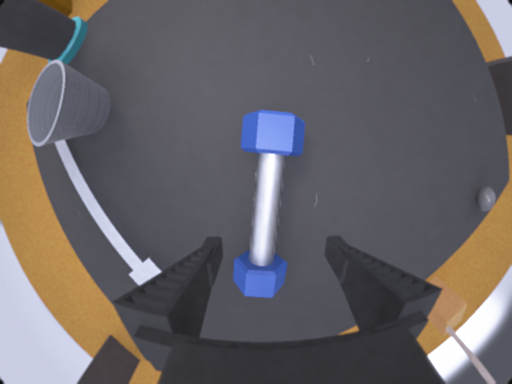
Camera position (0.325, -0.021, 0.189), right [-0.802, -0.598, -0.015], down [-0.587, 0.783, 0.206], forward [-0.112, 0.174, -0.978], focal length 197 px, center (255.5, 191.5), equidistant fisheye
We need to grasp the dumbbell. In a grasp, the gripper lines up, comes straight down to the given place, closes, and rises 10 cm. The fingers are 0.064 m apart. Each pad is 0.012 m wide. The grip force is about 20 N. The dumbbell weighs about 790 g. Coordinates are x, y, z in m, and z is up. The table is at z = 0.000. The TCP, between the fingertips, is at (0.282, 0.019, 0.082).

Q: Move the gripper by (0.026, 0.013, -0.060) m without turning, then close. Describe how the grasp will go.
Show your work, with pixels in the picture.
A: Open fingertips: (203, 210) and (274, 211)
Their height above the table: 0.023 m
Way in: a finger hits the dumbbell at (276, 207).
Answer: A finger hits the dumbbell on the way in.
